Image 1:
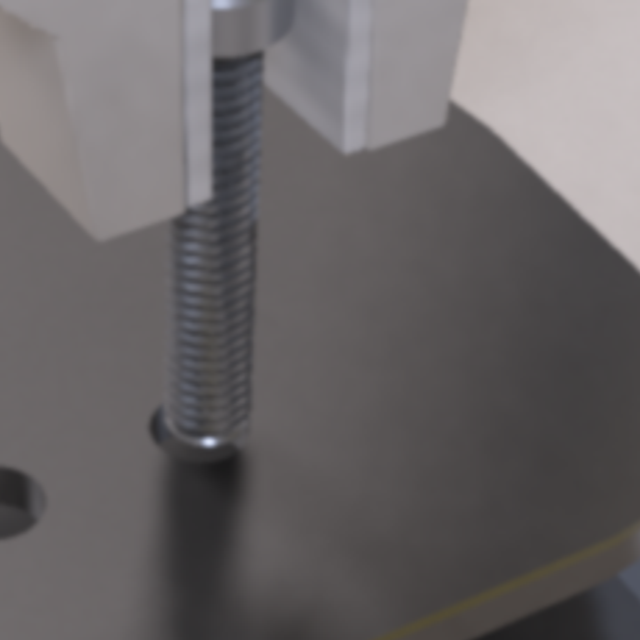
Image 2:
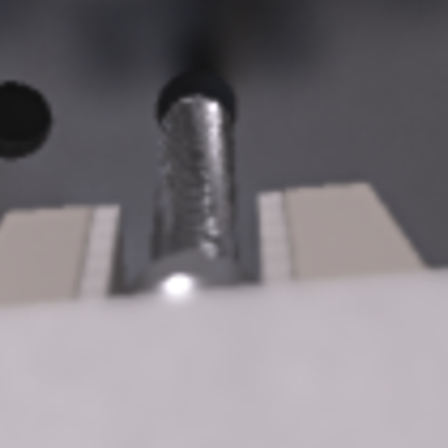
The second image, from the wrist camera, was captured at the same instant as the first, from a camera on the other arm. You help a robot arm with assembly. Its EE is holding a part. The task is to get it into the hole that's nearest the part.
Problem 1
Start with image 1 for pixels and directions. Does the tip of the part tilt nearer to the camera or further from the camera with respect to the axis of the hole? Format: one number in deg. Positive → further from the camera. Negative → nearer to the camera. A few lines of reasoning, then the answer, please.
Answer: If it were straight, the part would be seen about 47° from end-on
It's seen about 48° from end-on
Its back end leans 48 - 47 = 1° further from the camera, so its tip points nearer to the camera
Answer: -1
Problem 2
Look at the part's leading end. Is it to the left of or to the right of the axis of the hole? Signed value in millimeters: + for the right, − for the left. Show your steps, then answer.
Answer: Tip at (207, 418), hole at (199, 427)
Gap along the axis ≈ 1.7 mm
Pushed straight in, it lands at (206, 436)
Its miss has a component of 7.9 px to the right
Scale that way ≈ 14.68 px/mm
Offset = 7.9 / 14.68 = 0.5 mm
Answer: 0.5
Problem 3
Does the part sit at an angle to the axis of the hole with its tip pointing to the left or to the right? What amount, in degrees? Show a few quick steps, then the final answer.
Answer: Tip at (207, 418)
30 mm back along its center line: (215, 47)
If it were straight, that would be at (224, 53)
The difference has a component of 9.7 px to the left
At about 16.76 px/mm, that's 9.7 / 16.76 = 0.6 mm
Its back end leans asin(0.6 / 30) = 1° that way, so its tip points to the right
Answer: 1 degree right
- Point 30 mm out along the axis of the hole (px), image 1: (215, 68)
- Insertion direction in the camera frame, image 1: [-0.07, 0.76, 0.65]
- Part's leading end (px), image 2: (197, 128)
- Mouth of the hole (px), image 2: (196, 109)
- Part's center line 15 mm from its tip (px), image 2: (195, 204)
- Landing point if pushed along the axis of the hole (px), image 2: (197, 120)
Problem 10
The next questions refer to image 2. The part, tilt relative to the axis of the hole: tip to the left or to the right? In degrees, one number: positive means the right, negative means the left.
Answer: 0
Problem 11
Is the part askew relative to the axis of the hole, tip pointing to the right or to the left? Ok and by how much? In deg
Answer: 0 degrees
